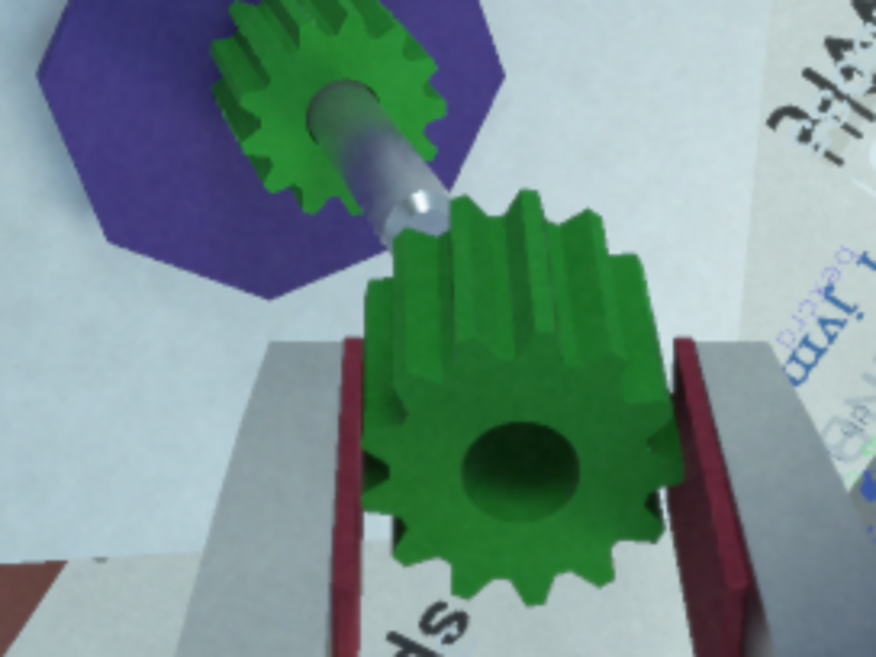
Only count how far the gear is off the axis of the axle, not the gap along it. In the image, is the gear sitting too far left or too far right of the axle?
Left
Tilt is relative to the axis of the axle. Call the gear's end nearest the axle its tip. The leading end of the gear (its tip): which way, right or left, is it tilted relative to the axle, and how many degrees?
Right, 13°
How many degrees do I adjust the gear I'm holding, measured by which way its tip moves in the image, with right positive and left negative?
-13°
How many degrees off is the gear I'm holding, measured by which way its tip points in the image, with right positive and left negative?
13°
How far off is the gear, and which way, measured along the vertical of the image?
5.2 mm toward the top
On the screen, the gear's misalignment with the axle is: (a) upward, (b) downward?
(a) upward
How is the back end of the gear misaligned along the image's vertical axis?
Tilted down
